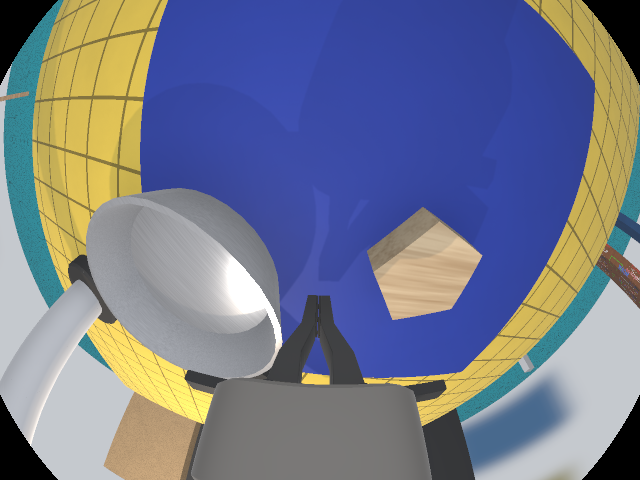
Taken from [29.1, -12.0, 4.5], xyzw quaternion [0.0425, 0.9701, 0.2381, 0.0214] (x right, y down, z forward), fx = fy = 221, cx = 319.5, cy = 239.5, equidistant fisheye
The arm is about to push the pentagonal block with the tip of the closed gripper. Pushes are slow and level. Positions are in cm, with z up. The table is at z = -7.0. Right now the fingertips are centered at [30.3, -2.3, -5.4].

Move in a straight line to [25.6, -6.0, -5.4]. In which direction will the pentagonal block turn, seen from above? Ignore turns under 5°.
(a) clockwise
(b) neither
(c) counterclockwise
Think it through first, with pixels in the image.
The push goes from [318, 305] to [400, 247].
In the image, it goes mostly right.
The center of mass is at [424, 269]. Projected to the push's height, it's at [427, 274].
The push's line passes above the center of mass.
Pushing right, above the center of mass, turns it clockwise.
Answer: a
